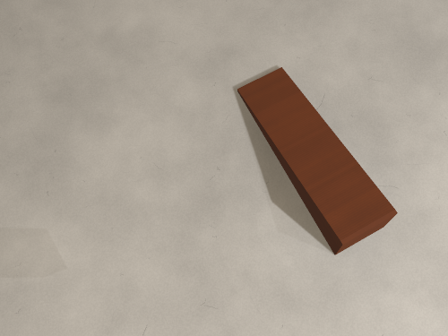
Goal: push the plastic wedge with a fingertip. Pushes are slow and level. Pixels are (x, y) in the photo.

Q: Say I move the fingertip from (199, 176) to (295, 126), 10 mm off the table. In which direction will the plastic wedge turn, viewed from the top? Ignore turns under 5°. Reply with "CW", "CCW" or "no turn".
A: CW

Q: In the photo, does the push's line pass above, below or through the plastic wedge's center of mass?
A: Above it
